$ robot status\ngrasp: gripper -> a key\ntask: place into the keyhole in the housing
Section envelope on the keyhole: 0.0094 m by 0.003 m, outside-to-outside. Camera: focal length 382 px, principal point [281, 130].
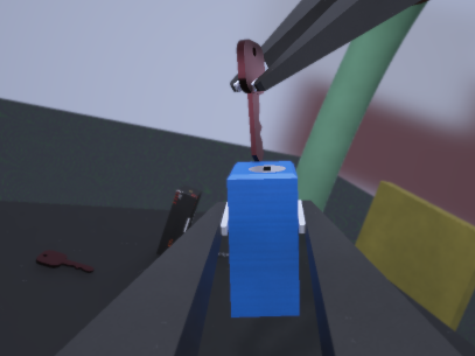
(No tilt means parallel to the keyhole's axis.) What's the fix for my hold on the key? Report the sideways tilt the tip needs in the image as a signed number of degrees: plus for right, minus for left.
-3°

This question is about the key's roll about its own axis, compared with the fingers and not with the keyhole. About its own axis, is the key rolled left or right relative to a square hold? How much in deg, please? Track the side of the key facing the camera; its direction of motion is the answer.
Unclear from this view: probably between 18 degrees right and 46 degrees right. I'd look again from closer, or from another side.

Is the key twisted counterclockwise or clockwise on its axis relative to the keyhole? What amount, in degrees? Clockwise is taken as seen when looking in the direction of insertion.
Hard to tell from this view: somewhere between 38 degrees clockwise and 10 degrees clockwise. I'd look again from closer, or from another side.

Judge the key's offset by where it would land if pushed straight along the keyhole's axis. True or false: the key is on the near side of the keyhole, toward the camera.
False

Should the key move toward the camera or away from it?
toward

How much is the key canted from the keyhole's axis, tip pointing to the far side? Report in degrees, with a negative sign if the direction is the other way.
-5

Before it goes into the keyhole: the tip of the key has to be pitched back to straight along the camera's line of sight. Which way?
Away from the lens
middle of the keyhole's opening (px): [267, 168]
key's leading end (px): [258, 161]
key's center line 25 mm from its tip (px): [254, 103]
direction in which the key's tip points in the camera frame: [0.07, 1.00, 0.01]

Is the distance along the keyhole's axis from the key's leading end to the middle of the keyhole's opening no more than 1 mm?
yes
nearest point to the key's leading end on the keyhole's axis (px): [267, 168]
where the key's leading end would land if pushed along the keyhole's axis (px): [258, 161]
